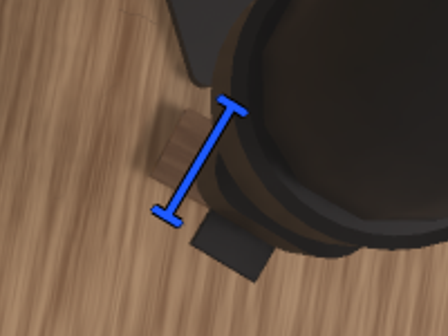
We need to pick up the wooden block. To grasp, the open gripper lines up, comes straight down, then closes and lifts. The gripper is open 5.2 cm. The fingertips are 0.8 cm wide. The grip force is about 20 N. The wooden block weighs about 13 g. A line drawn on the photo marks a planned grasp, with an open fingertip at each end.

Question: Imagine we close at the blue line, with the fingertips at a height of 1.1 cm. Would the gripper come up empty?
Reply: No.
